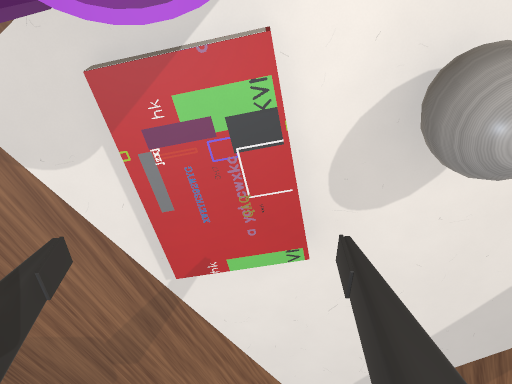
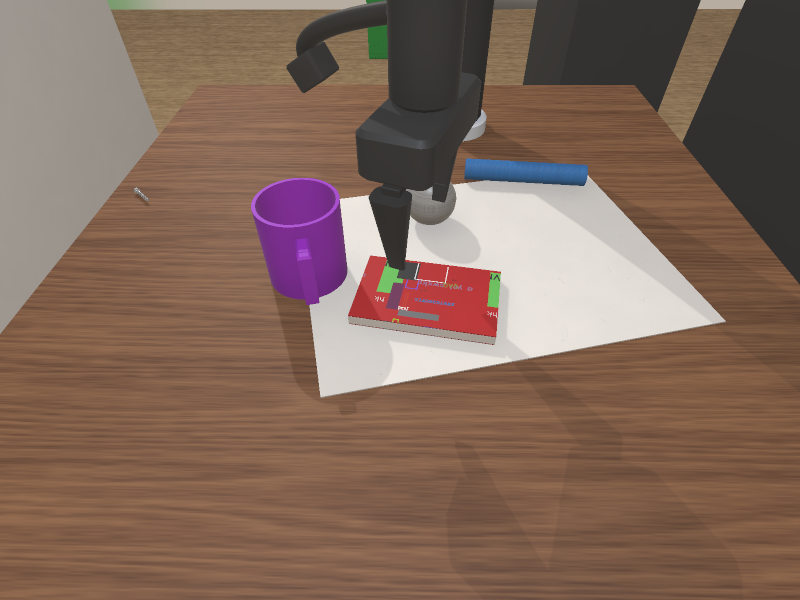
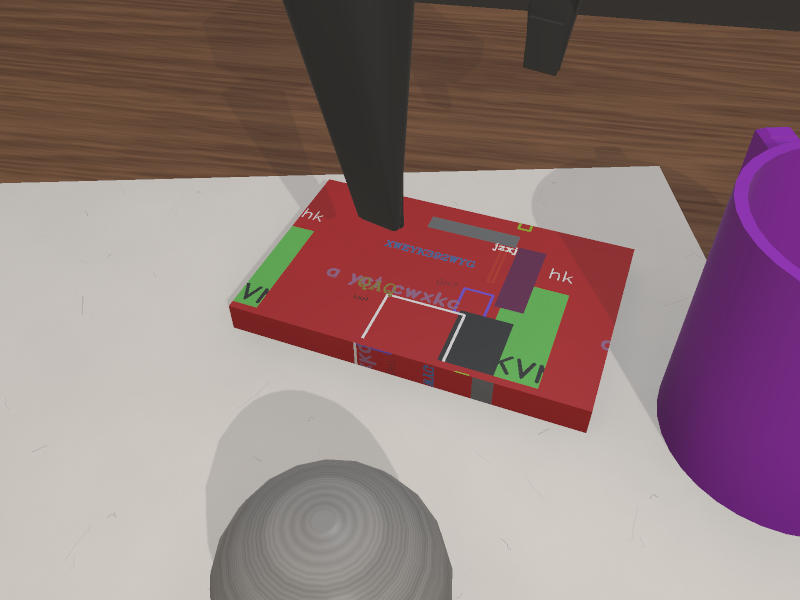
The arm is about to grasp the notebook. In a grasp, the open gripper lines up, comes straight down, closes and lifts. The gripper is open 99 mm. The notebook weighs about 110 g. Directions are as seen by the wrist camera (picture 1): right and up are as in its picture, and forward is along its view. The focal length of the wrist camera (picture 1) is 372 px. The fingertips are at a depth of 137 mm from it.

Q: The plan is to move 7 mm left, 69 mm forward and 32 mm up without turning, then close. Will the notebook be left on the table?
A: No
